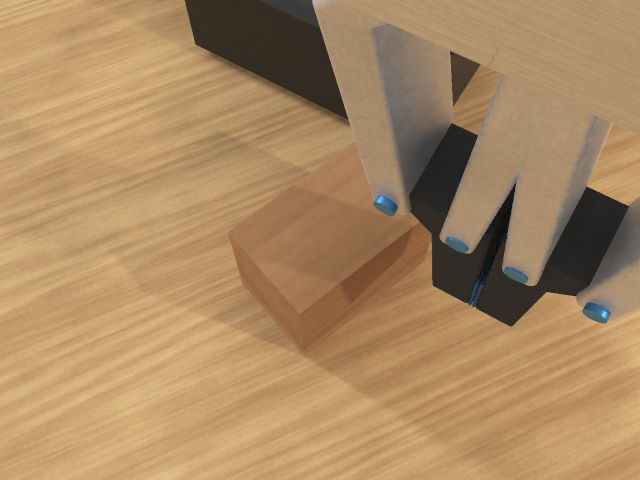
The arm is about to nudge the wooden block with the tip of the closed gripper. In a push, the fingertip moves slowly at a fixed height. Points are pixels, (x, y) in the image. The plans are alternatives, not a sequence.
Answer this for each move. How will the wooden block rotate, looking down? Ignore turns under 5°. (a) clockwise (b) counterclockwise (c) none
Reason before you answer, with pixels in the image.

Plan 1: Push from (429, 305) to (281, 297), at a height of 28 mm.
Center of mass: (333, 247)
Looking along the push, its line passes 20 mm left of the center of mass.
Pushing on the left turns it clockwise.
Answer: a

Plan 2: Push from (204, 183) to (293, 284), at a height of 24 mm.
Center of mass: (333, 247)
Looking along the push, its line passes 17 mm right of the center of mass.
Pushing on the right turns it counterclockwise.
Answer: b

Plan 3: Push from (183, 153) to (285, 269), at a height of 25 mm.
Center of mass: (333, 247)
Looking along the push, its line passes 16 mm right of the center of mass.
Pushing on the right turns it counterclockwise.
Answer: b
